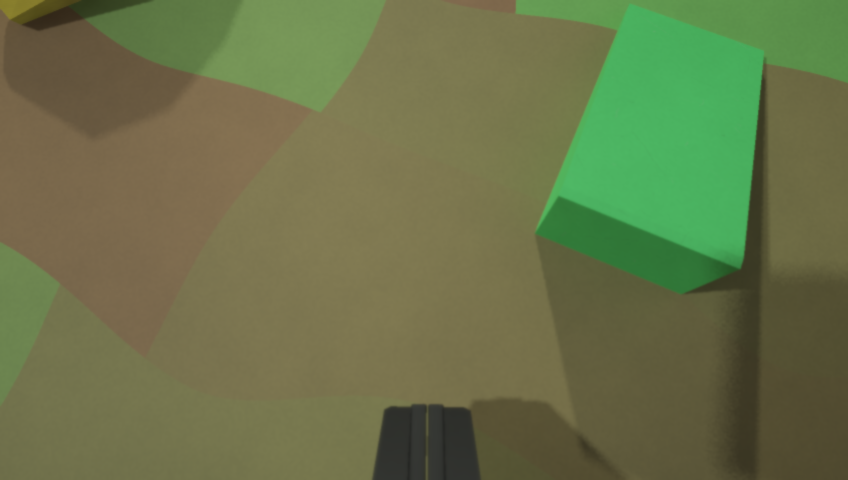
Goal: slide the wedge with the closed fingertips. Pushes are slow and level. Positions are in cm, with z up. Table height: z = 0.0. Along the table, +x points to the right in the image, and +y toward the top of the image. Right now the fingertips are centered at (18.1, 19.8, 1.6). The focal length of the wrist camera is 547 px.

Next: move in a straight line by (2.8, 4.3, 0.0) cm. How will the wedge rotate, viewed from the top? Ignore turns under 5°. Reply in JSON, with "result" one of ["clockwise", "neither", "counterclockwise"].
{"result": "clockwise"}

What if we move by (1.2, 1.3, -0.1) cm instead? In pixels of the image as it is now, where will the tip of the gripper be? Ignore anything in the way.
(501, 345)

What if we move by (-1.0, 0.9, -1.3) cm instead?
(371, 370)

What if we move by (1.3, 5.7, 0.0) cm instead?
(494, 104)
